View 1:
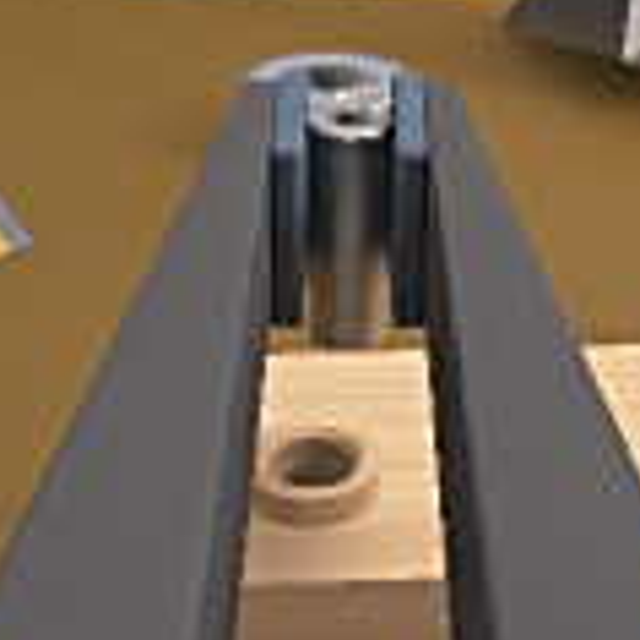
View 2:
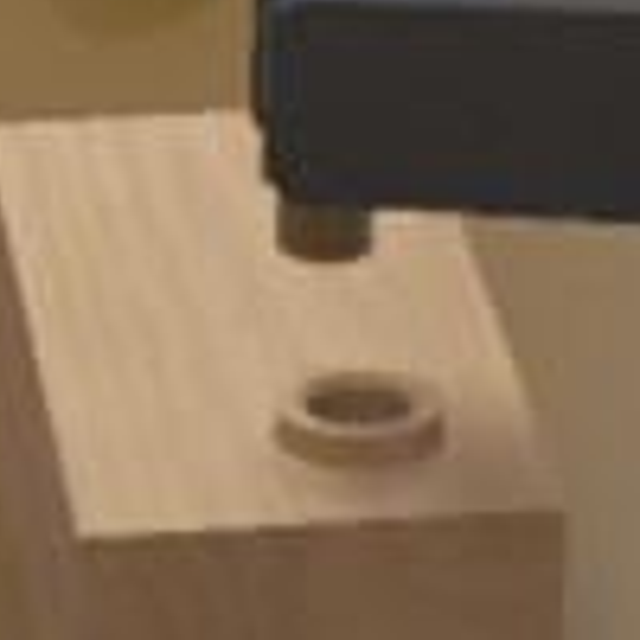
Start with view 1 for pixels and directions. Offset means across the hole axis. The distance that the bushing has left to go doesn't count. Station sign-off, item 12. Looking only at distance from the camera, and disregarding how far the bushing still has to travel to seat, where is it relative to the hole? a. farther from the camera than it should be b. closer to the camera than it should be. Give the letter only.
a
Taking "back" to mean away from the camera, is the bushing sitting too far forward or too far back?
too far back
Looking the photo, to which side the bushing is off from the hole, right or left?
Right
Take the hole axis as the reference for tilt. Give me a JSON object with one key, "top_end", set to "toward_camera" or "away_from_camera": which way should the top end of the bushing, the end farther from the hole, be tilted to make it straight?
{"top_end": "away_from_camera"}
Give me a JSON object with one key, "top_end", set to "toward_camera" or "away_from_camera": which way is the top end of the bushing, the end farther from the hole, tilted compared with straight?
{"top_end": "toward_camera"}
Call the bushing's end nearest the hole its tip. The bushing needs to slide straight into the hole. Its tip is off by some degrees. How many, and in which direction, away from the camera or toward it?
2 degrees, away from the camera.
